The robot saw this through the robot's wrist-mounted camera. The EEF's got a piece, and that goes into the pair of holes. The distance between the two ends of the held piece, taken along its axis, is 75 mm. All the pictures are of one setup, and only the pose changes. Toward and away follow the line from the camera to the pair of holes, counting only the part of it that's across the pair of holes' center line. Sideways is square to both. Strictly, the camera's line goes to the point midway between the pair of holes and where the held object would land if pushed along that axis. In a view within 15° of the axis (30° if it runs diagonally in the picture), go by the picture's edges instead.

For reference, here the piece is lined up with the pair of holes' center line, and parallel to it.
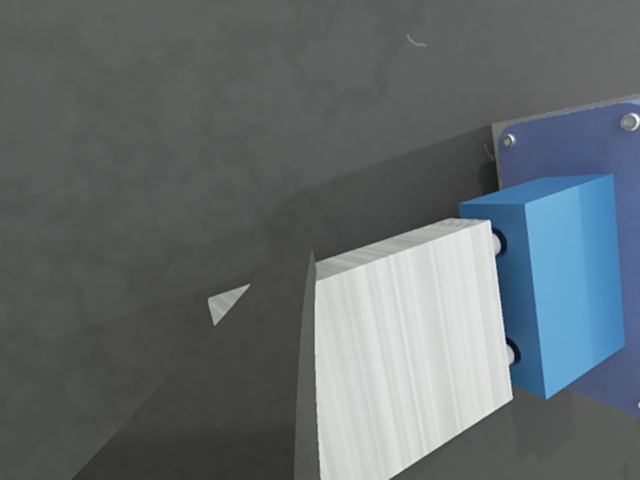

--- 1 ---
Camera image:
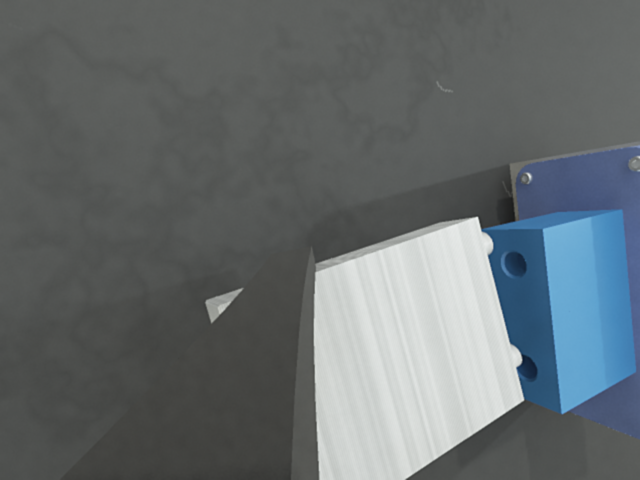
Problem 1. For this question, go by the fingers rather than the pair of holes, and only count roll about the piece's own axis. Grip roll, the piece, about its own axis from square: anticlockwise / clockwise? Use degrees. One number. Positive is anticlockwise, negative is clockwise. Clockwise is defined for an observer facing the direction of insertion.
8.5
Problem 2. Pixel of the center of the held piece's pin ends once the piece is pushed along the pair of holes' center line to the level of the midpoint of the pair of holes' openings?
(528, 288)
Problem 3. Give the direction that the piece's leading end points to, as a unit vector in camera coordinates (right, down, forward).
[0.86, -0.26, 0.43]
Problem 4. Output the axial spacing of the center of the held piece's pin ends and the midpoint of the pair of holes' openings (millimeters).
12.9 mm

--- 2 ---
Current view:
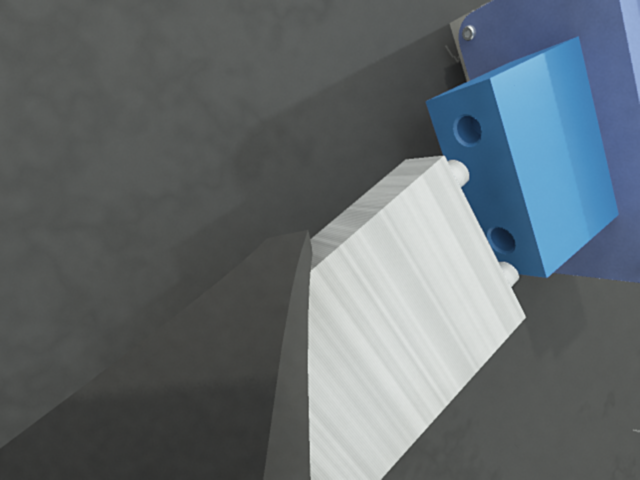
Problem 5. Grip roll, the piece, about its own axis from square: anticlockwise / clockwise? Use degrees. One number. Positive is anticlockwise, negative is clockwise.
-1.5
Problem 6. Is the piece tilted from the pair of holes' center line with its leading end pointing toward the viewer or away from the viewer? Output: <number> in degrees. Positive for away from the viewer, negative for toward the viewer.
-10.1
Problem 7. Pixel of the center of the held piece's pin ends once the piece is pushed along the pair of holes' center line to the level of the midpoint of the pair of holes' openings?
(506, 207)
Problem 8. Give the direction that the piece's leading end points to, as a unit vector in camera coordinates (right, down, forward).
[0.74, -0.62, 0.27]
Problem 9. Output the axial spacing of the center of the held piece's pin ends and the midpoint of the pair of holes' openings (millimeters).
9.2 mm

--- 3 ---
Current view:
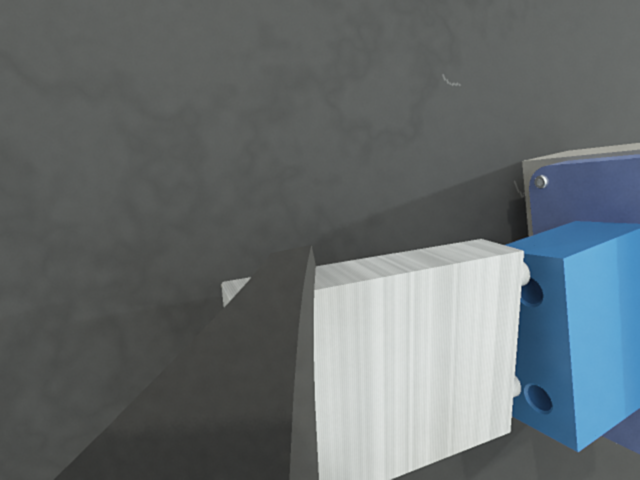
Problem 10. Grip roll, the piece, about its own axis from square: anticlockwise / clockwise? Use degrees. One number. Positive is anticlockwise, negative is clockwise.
-6.0
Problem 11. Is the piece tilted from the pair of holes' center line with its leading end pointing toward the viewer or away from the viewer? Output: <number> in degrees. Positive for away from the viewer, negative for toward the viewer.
-0.2
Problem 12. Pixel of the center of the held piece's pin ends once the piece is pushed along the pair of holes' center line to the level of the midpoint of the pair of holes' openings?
(532, 322)
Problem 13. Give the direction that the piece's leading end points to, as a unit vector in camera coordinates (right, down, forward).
[0.92, -0.13, 0.36]
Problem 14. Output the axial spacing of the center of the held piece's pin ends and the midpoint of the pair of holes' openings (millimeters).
6.4 mm
